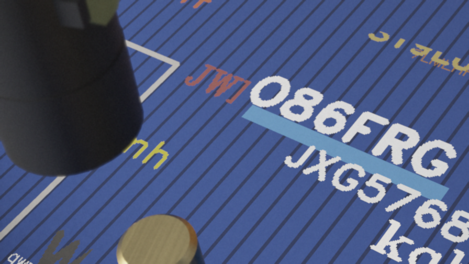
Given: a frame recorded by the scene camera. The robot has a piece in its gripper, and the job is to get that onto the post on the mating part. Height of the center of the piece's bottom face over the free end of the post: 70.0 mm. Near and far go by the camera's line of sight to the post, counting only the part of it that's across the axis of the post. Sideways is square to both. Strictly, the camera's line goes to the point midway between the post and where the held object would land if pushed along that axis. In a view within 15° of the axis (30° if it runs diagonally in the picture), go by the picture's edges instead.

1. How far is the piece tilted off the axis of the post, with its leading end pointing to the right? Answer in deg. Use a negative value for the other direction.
-3

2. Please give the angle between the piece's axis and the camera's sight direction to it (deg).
50°

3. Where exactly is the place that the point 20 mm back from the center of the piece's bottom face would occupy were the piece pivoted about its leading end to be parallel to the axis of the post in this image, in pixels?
(48, 64)

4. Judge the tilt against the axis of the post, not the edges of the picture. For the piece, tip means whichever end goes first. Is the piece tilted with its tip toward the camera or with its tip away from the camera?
It's tilted 2° with its tip toward the camera.

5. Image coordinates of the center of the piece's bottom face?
(73, 125)

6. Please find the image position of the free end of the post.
(155, 242)

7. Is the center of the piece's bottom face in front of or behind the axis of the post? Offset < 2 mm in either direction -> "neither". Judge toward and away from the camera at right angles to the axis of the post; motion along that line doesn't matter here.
in front

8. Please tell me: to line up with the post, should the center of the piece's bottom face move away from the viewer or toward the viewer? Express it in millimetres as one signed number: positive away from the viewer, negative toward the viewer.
14

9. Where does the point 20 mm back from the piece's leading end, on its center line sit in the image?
(52, 60)

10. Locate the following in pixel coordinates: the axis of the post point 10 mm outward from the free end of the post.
(148, 222)

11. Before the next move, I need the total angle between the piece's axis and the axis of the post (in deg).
4°
